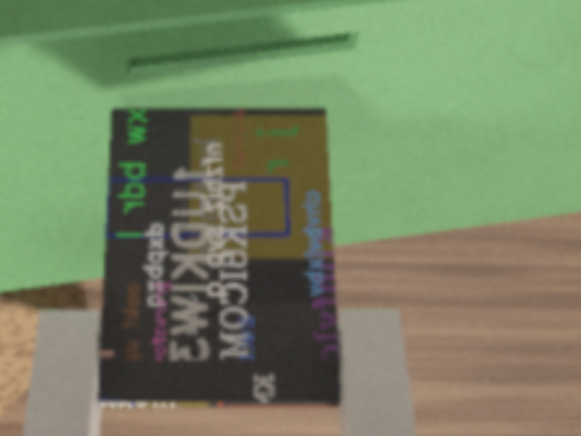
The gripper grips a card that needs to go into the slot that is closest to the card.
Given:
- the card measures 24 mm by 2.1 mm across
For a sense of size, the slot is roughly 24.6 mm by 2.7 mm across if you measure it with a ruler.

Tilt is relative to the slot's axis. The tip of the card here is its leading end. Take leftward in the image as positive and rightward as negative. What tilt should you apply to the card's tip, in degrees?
9°
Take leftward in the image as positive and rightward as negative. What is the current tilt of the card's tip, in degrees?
-9°
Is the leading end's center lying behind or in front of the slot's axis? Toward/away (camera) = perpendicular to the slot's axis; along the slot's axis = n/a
behind
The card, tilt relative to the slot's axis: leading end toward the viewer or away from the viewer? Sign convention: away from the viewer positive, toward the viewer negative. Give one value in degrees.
1
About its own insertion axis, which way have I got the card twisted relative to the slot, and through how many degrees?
Counterclockwise, through 3 degrees.
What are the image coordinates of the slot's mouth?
(243, 54)
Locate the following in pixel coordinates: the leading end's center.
(218, 111)
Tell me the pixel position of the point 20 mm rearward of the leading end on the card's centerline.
(219, 286)
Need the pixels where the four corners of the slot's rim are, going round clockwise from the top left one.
(133, 61), (352, 35), (349, 47), (133, 73)
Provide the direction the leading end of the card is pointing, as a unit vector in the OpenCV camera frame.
[0.00, -0.81, 0.58]
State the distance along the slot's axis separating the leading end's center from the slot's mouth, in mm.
4 mm
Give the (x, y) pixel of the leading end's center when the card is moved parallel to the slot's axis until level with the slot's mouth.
(212, 77)
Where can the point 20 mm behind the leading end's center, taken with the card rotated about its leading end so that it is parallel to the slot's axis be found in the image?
(249, 284)
